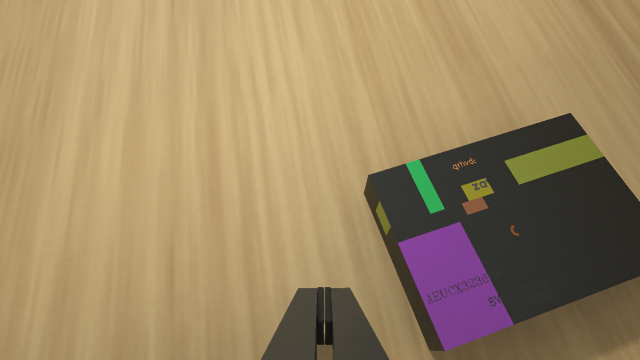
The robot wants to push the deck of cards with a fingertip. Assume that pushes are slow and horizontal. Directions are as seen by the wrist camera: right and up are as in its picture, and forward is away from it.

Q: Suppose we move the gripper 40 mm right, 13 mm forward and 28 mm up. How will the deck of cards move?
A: It slides, and turns clockwise by about 15° (seen from above).

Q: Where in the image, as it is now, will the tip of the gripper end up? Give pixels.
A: [432, 210]
